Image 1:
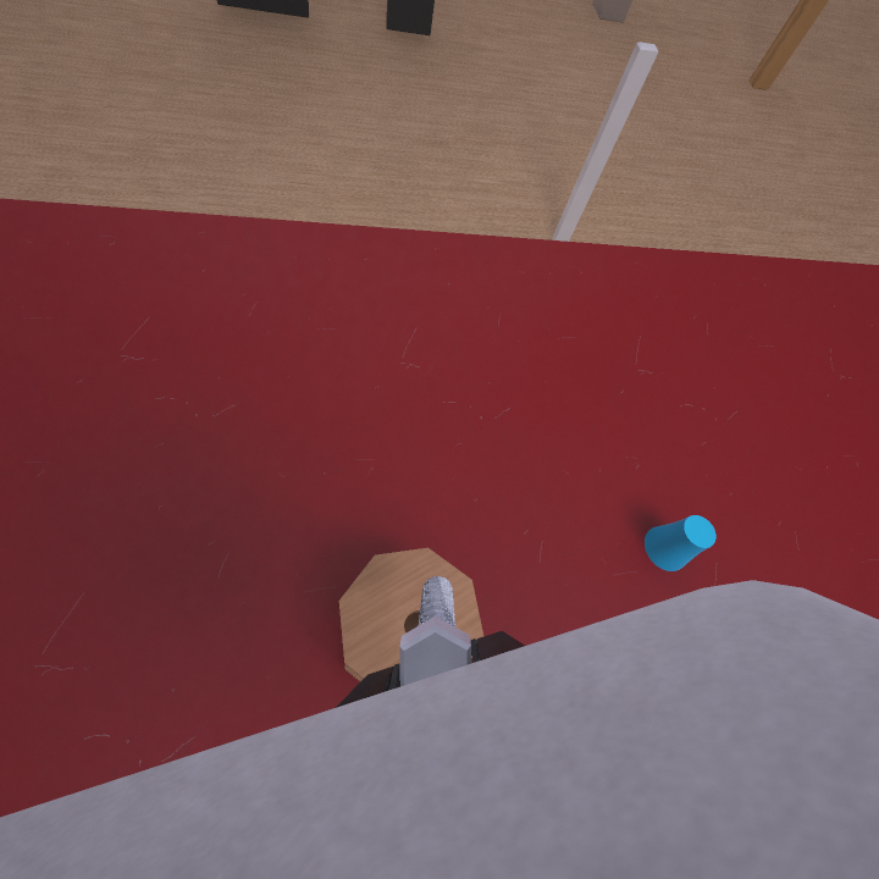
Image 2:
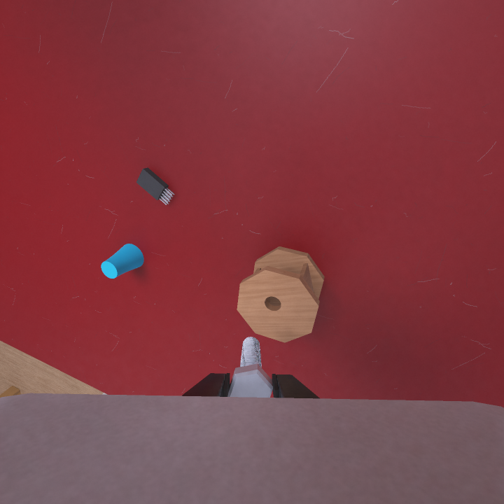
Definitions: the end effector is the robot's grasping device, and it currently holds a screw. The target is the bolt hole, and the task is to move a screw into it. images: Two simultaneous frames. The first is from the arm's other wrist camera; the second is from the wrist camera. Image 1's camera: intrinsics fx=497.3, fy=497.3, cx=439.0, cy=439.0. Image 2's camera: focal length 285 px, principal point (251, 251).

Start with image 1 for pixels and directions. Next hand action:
Tilt the screw's rear end 8 deg right and 29 deg up in the image, pivoting on its tip. Move the screw 1.7 mm left and 6.2 mm down in the image. Then slide it straight in.

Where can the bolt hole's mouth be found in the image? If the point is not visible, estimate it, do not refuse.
(418, 625)

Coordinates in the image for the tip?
(437, 590)

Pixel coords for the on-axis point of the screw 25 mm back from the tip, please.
(436, 618)

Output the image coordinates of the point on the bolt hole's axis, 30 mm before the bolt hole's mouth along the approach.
(430, 612)

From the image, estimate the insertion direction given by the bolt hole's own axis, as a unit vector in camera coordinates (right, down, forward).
[-0.16, 0.47, 0.87]

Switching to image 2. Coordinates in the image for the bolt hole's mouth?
(272, 303)

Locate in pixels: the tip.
(251, 345)

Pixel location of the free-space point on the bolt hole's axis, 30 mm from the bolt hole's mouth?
(259, 332)

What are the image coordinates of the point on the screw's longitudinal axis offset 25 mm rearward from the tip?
(250, 362)

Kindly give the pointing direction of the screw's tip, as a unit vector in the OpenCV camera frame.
[0.00, -0.01, 1.00]

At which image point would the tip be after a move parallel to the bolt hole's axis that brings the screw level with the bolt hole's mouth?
(267, 309)

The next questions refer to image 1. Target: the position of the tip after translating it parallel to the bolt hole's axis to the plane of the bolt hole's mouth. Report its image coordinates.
(423, 608)

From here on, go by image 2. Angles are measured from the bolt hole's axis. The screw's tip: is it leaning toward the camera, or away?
away

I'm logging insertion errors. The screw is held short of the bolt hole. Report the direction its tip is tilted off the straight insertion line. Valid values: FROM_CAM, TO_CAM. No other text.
FROM_CAM
